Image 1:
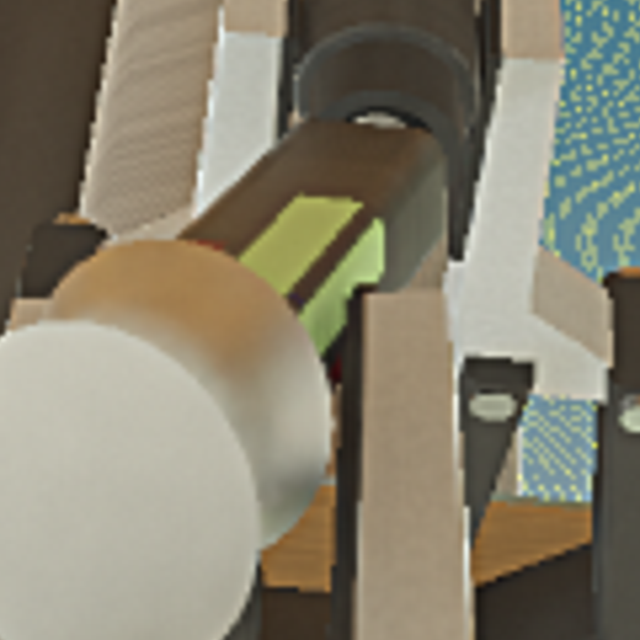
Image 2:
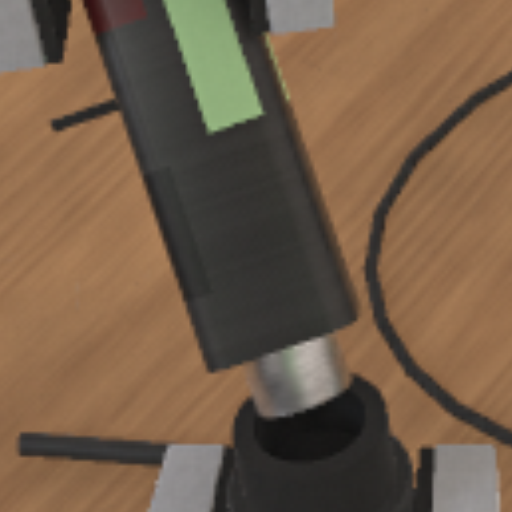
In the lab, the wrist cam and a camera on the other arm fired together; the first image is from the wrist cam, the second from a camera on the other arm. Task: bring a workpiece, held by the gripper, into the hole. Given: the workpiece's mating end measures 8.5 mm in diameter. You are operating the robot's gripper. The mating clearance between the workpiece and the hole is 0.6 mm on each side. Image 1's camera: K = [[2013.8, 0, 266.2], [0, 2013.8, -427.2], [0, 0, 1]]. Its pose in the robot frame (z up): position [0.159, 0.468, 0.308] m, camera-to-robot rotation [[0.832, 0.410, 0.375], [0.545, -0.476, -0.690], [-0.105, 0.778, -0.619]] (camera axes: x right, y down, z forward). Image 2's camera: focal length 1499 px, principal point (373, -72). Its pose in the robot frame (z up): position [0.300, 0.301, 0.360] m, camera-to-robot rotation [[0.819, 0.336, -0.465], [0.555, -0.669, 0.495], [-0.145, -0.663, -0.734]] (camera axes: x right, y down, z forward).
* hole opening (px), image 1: (383, 150)
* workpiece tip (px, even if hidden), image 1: (382, 163)
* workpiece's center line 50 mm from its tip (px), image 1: (164, 414)
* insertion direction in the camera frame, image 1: [0.08, -0.46, 0.89]
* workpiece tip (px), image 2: (305, 397)
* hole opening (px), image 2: (309, 421)
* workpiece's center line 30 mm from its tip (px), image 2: (191, 61)
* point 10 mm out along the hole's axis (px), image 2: (294, 326)
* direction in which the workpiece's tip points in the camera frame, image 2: [0.33, 0.94, -0.05]
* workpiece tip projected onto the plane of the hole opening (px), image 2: (309, 416)
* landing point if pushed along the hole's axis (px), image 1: (382, 146)
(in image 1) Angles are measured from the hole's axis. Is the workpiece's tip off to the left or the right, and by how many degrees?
The right, 14.3°
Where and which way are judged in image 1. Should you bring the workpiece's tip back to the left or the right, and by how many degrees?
The left, 14.3°
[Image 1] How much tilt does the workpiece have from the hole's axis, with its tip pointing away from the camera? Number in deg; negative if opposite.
25.3
